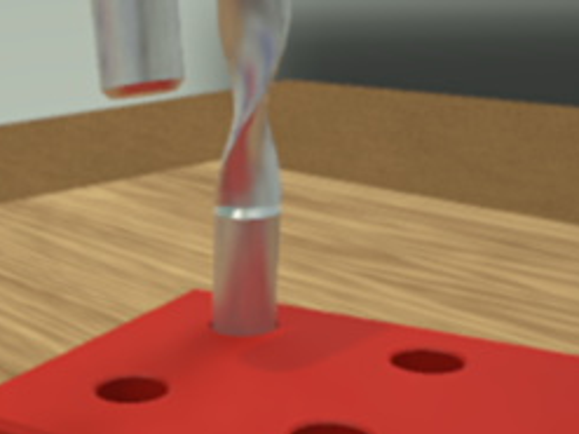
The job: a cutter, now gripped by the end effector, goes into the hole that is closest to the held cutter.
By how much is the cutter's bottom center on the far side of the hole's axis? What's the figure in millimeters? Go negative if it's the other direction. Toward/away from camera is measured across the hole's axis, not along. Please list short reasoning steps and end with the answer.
Bottom at [143, 94], hole at [131, 387]
Gap along the axis ≈ 45.9 mm
Pushed straight in, it lands at [150, 387]
Its miss has a component of 0.6 px nearer to the camera
Scale that way ≈ 2.24 px/mm
Offset = 0.6 / 2.24 = 0.3 mm
Answer: -0.3
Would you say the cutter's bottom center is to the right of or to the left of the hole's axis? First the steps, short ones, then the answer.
Bottom at [143, 94], hole at [131, 387]
Gap along the axis ≈ 45.9 mm
Pushed straight in, it lands at [150, 387]
Its miss has a component of 18.5 px to the right
Scale that way ≈ 5.78 px/mm
Offset = 18.5 / 5.78 = 3.2 mm
Answer: Right
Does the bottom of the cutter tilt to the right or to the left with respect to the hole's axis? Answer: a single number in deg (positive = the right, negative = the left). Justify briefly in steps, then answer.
Bottom at [143, 94]
10 mm back along its center line: [135, 18]
If it were straight, that would be at [141, 17]
The difference has a component of 5.7 px to the left
At about 7.02 px/mm, that's 5.7 / 7.02 = 0.8 mm
Its rear end leans asin(0.8 / 10) = 5° that way, so its bottom points to the right
Answer: +5
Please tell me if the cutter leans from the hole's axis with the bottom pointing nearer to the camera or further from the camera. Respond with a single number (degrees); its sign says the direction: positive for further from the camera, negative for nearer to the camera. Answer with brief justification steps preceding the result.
If it were straight, the cutter would be seen about 83° from end-on
It's seen about 93° from end-on
Its rear end leans 93 - 83 = 10° further from the camera, so its bottom points nearer to the camera
Answer: -10
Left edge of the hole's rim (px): [95, 388]
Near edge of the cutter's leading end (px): [143, 92]
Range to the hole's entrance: 17.0 cm
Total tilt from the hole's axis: 11 degrees
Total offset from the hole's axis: 3.2 mm
